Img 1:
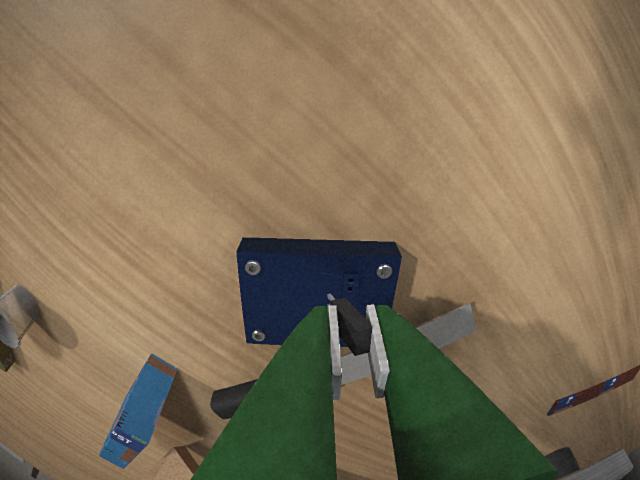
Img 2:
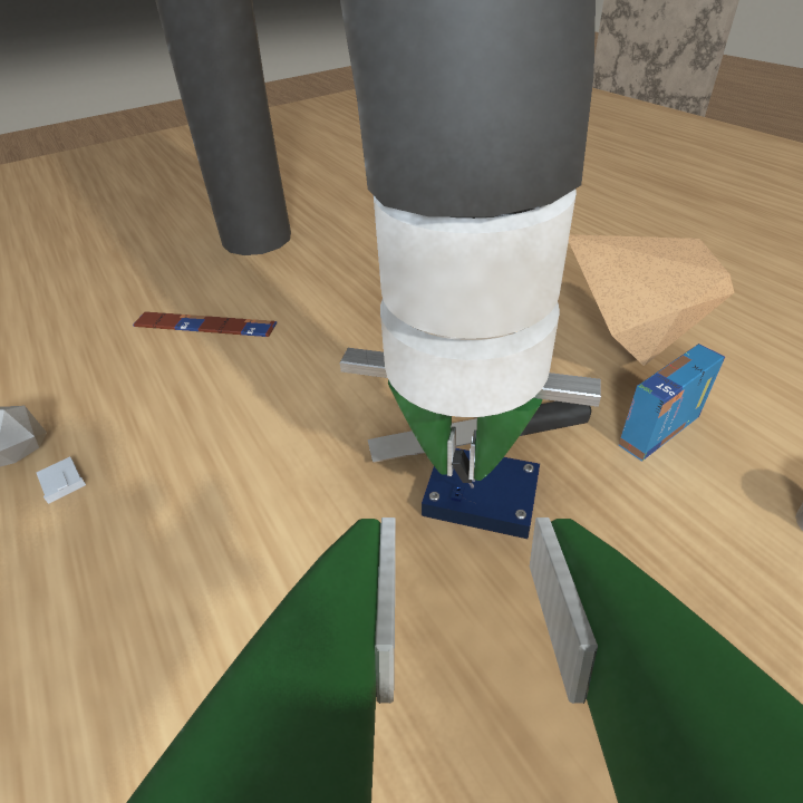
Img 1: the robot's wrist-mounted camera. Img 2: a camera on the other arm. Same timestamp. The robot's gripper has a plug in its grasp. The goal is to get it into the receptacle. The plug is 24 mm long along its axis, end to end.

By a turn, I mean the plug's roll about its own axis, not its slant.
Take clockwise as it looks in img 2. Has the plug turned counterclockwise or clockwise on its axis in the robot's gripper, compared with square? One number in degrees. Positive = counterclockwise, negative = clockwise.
2

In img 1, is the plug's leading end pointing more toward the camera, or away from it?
away
